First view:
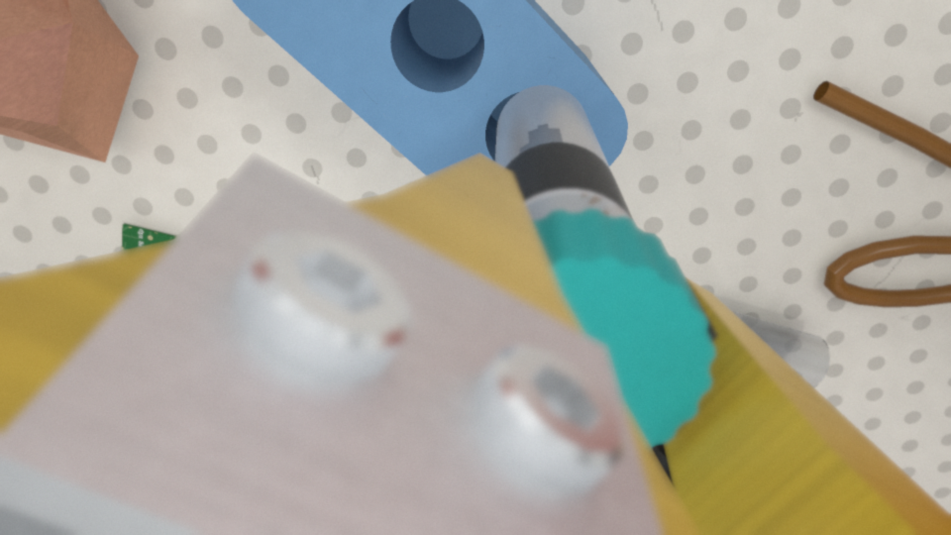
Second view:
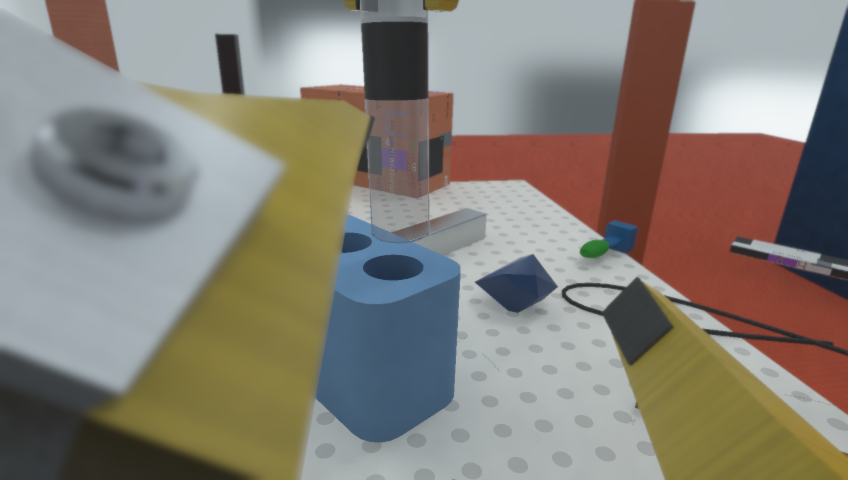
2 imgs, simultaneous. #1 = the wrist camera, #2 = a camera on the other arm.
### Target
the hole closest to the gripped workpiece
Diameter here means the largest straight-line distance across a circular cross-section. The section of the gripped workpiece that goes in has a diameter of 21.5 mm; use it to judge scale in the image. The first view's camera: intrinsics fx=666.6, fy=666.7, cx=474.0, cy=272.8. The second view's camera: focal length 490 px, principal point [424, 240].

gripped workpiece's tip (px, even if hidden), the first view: [542, 130]
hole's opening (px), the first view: [529, 135]
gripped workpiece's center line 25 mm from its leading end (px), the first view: [547, 162]
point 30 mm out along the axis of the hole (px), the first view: [537, 175]
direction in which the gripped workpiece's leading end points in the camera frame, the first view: [0.04, -0.45, 0.89]
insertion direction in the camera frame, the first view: [0.01, -0.47, 0.88]
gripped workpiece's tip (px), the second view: [400, 234]
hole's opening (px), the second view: [393, 266]
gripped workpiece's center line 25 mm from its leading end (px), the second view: [398, 167]
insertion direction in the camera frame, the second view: [-0.02, 0.93, 0.37]
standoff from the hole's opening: 11.4 mm
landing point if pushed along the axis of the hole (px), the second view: [400, 262]
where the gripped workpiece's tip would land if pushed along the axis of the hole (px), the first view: [538, 117]
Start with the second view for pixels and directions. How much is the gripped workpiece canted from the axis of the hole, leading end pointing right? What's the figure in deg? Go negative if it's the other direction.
2
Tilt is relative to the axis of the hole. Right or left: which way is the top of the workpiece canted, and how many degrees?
Left, 2 degrees
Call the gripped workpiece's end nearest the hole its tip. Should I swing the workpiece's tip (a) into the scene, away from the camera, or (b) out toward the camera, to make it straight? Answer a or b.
a
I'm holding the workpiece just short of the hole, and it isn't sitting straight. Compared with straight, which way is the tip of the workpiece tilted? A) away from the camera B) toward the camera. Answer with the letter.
B
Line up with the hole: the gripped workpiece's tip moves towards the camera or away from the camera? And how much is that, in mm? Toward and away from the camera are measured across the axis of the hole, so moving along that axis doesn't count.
4.2 mm towards
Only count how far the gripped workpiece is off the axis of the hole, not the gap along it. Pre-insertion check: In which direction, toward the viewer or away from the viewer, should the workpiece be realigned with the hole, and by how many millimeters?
Toward the viewer, 4.2 mm
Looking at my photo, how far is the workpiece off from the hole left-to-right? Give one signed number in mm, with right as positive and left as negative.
+2.7 mm
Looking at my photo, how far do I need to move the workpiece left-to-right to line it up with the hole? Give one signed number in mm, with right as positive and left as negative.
-2.7 mm
